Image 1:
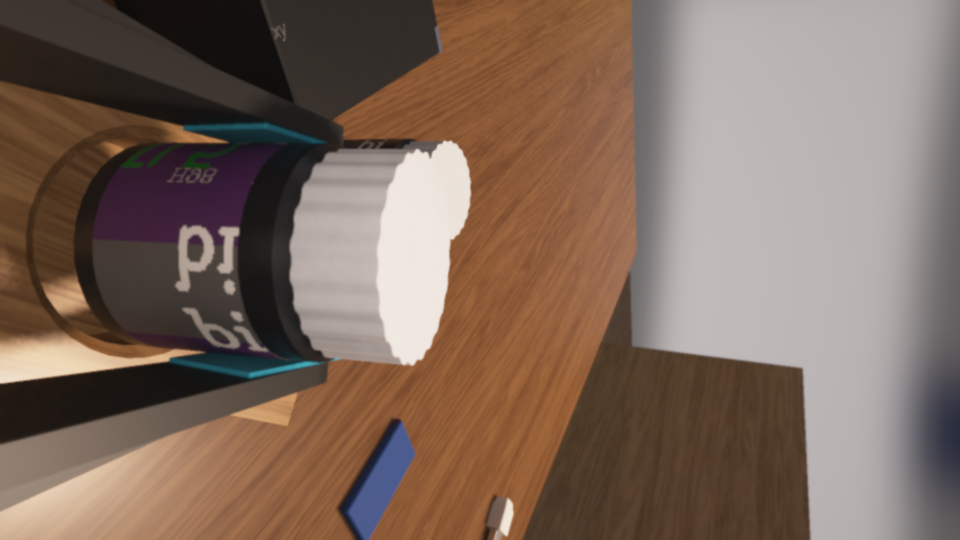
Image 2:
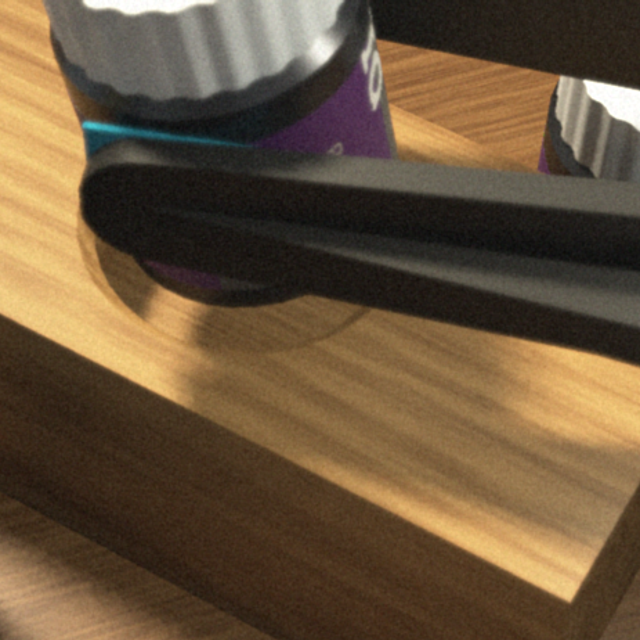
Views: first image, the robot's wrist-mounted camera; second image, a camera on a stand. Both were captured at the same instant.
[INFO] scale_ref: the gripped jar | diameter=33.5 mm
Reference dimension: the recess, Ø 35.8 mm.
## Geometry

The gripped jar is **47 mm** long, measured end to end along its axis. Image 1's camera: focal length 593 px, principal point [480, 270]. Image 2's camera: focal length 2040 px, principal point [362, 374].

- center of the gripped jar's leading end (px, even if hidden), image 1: [153, 244]
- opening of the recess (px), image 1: [153, 243]
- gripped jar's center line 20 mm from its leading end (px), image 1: [259, 250]
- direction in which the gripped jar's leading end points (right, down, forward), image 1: [-0.97, -0.05, 0.23]
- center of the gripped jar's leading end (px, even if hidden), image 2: [263, 204]
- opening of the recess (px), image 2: [244, 219]
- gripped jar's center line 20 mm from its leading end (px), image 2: [229, 87]
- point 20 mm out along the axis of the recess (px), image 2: [244, 103]
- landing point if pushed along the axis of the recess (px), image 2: [263, 221]
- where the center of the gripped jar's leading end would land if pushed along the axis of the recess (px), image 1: [141, 243]

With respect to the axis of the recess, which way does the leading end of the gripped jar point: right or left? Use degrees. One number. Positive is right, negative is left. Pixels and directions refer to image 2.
11.2

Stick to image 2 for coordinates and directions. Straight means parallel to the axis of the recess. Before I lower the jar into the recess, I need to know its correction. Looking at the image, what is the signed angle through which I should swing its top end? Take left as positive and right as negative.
-11.2°
